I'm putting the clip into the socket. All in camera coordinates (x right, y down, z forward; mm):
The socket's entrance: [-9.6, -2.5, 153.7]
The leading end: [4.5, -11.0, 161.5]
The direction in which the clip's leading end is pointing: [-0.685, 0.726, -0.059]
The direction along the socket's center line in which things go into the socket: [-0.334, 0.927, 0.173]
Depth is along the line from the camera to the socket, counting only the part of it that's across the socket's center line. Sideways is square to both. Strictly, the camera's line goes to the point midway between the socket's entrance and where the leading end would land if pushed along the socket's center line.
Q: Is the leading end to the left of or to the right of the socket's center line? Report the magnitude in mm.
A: 11 mm right

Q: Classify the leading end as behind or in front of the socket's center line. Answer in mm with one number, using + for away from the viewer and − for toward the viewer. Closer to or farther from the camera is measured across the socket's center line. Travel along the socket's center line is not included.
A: 10

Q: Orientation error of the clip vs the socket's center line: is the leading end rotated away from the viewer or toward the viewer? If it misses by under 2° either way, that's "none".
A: toward

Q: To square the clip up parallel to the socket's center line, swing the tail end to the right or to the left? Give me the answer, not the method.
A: left
